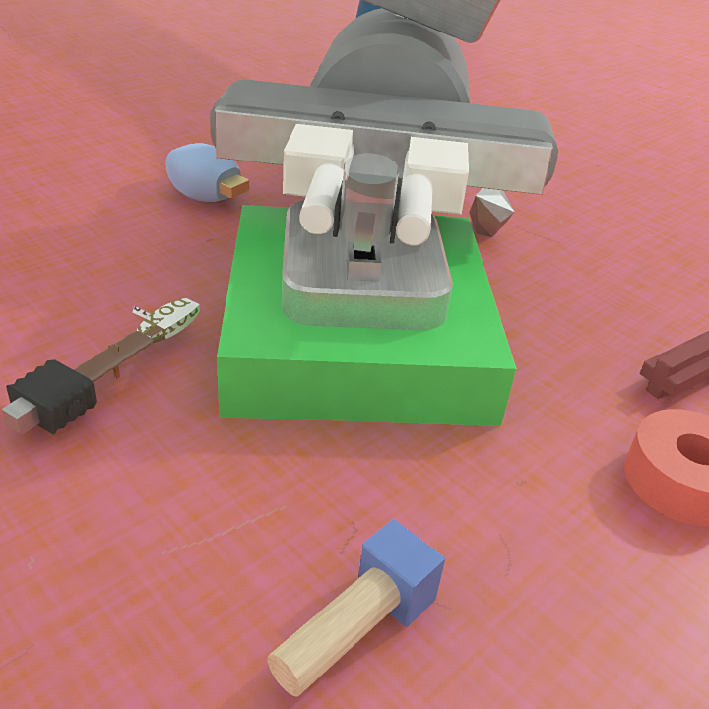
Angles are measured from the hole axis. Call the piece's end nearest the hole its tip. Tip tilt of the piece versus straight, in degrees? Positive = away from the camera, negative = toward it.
+2.4°

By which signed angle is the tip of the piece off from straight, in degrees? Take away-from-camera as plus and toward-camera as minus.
+2.4°

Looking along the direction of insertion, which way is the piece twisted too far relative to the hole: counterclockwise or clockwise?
clockwise
